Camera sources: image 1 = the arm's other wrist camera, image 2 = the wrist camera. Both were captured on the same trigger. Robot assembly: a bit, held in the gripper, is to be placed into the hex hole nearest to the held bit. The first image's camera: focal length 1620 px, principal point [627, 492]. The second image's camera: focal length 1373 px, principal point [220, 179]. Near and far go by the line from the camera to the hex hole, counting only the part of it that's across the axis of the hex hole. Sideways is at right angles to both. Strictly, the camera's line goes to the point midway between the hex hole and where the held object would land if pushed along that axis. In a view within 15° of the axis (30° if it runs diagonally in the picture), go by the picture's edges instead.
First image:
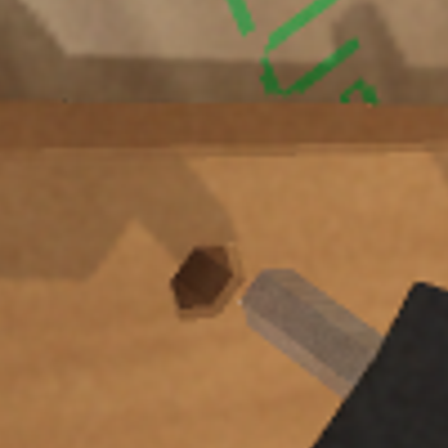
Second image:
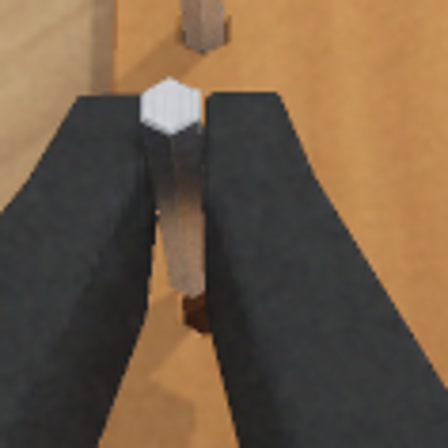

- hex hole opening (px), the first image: [207, 281]
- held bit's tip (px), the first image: [266, 294]
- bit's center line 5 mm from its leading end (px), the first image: [312, 329]
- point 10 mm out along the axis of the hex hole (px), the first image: [298, 352]
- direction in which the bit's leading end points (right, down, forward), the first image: [-0.72, -0.52, 0.46]
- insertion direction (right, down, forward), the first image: [-0.72, -0.52, 0.46]
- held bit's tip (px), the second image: [192, 274]
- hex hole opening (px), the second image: [204, 307]
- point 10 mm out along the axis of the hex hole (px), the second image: [200, 266]
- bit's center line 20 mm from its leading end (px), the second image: [179, 178]
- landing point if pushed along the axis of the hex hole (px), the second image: [194, 291]
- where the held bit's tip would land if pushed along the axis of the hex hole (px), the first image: [229, 267]
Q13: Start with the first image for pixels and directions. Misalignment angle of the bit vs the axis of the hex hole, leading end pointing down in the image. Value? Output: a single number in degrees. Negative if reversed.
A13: 0.2
